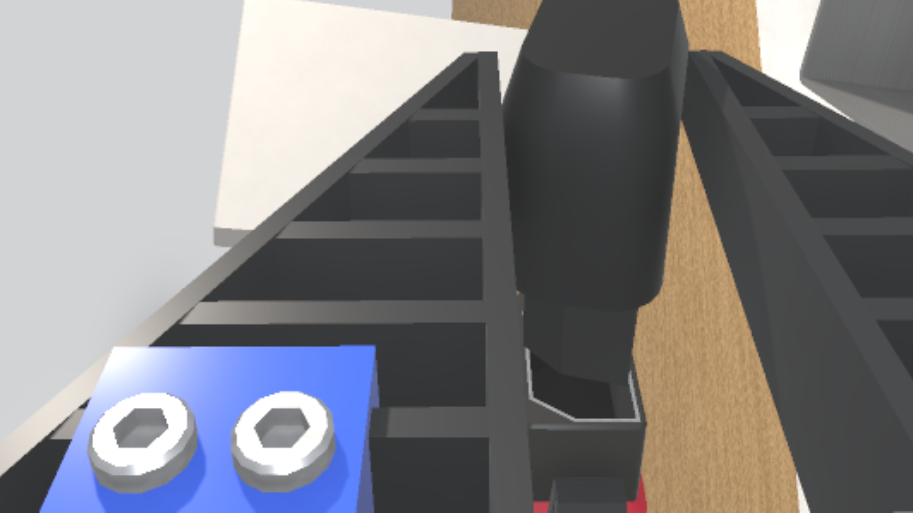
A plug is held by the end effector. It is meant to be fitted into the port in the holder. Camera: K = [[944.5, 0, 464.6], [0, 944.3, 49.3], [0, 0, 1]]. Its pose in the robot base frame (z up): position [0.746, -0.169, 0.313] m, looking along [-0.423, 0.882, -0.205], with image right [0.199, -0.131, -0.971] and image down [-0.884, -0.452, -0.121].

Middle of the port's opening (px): [576, 353]
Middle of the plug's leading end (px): [585, 311]
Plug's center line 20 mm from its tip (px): [593, 183]
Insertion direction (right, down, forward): [0.00, 0.89, 0.46]
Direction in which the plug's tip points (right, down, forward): [0.01, 0.89, 0.45]
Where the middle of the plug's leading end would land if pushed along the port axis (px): [578, 394]
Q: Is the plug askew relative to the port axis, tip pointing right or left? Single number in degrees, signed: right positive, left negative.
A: 1
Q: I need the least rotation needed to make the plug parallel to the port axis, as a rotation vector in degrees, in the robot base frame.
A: [0, 1, 0]
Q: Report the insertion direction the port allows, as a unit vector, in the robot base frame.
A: [-0.98, 0.00, -0.20]
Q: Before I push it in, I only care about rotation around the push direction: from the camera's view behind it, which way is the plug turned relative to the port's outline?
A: Clockwise
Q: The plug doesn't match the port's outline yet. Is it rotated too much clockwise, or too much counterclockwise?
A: It's rotated too much clockwise.
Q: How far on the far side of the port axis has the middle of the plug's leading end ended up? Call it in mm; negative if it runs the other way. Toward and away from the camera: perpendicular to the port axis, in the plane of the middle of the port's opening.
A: -7.5
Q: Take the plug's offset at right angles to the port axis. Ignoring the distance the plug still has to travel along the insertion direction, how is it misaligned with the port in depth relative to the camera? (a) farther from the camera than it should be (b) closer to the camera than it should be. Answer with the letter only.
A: b
